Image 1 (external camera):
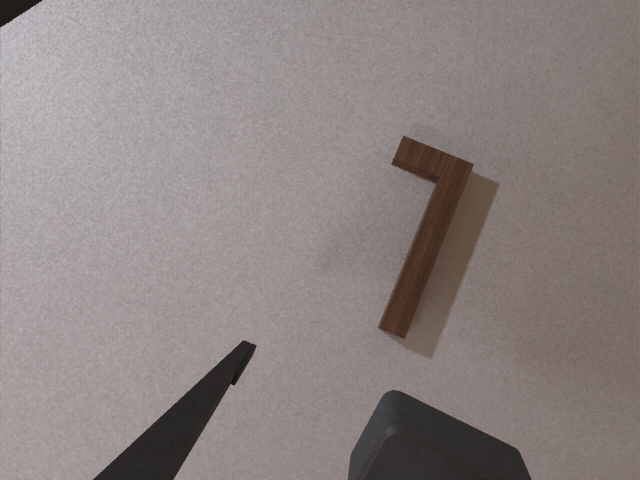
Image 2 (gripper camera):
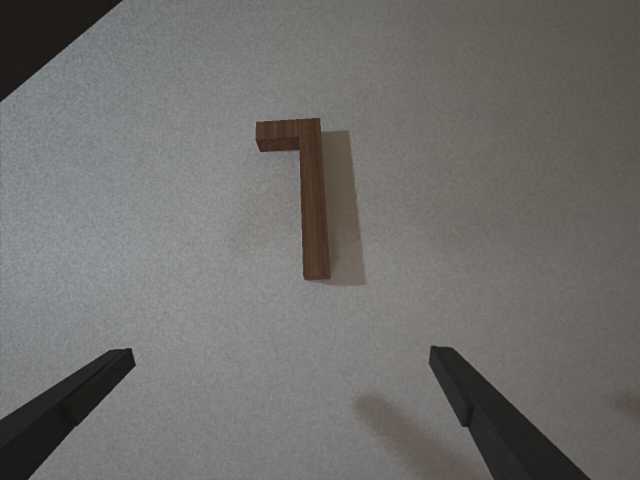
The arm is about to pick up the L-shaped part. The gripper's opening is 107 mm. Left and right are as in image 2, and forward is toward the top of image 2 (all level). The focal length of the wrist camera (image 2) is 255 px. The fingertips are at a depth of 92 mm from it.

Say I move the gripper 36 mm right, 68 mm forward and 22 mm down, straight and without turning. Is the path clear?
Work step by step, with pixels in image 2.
Path of the gripper's tip: (279, 355) to (361, 210)
Height above the table: 58 mm to 36 mm
Nothing is in the way.
Answer: Yes

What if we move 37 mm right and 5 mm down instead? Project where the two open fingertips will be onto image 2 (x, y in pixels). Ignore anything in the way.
(239, 354) and (524, 353)

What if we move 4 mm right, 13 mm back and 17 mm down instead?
(165, 387) and (428, 386)
